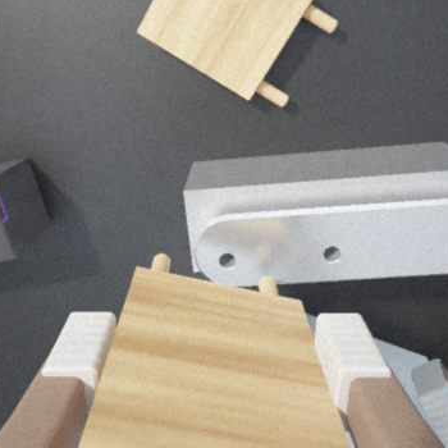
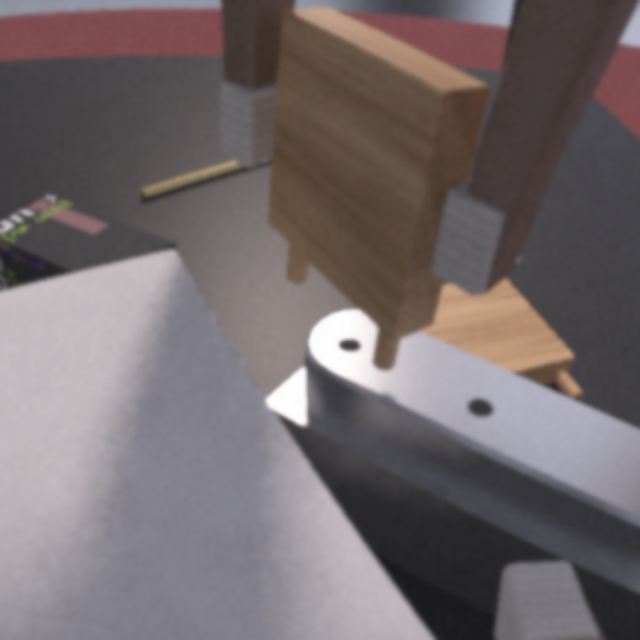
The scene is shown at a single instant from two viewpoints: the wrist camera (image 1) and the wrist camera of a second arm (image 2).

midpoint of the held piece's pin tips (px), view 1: (214, 271)
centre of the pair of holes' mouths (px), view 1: (279, 257)
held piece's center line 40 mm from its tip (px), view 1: (217, 400)
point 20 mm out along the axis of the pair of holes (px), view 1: (288, 303)
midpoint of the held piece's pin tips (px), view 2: (337, 319)
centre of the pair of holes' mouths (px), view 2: (412, 375)
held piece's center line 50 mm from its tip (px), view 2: (371, 77)
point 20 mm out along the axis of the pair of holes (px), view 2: (426, 290)
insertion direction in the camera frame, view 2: [-0.11, 0.81, 0.57]
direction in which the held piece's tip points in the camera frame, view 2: [-0.15, 0.78, 0.60]
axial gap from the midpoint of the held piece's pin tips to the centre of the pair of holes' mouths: 0.5 cm
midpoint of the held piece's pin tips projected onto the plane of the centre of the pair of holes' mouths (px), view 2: (335, 338)
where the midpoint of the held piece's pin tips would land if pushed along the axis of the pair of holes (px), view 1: (215, 261)
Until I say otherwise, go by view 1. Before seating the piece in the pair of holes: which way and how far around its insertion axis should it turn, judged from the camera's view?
counterclockwise 19.6°
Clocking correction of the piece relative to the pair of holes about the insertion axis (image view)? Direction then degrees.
CCW 19.6 deg
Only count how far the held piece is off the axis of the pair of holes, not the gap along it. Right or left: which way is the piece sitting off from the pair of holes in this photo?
left
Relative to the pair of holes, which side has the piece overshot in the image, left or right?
Left
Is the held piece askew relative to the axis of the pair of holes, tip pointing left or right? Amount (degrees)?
left, 3.5 degrees
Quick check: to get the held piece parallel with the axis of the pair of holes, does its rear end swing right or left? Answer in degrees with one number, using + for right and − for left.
-3.5
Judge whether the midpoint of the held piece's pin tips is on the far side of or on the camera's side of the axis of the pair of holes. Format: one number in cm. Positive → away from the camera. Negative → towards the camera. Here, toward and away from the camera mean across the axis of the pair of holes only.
0.1
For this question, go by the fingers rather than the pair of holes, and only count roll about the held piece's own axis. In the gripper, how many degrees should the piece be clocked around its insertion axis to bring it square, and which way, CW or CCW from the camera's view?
12.8° CCW
